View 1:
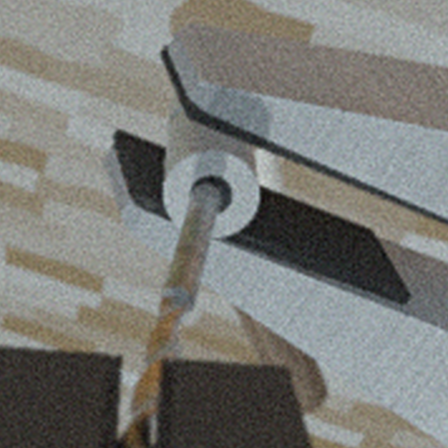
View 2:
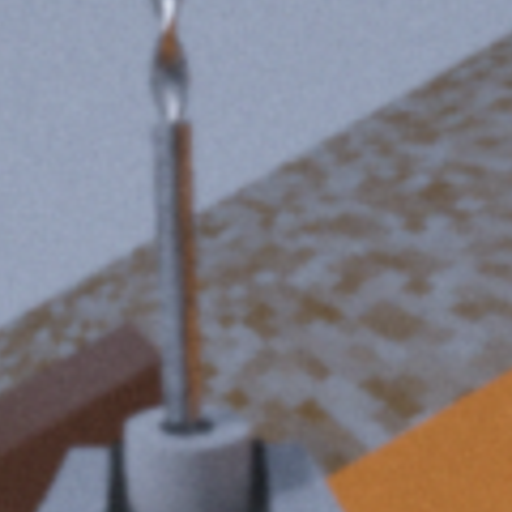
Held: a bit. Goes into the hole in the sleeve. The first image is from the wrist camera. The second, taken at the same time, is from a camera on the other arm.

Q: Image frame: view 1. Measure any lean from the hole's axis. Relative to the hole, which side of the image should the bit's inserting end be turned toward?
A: Left
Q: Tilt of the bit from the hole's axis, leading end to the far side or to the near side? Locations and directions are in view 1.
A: far side
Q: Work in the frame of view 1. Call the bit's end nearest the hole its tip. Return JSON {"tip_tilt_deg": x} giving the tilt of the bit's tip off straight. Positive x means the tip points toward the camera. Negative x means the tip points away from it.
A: {"tip_tilt_deg": -2}
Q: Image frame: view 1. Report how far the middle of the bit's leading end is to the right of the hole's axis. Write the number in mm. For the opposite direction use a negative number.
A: -1
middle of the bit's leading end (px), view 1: (206, 196)
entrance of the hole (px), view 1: (211, 195)
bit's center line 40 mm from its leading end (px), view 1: (152, 394)
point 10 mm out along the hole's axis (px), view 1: (212, 238)
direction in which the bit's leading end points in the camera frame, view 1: [0.14, -0.47, 0.87]
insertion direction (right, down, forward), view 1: [0.03, -0.50, 0.86]
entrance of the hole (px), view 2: (187, 426)
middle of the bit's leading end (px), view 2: (183, 421)
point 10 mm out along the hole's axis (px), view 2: (184, 310)
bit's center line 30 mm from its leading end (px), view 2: (168, 51)
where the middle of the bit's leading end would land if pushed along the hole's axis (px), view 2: (183, 424)
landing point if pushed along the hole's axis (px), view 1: (206, 195)
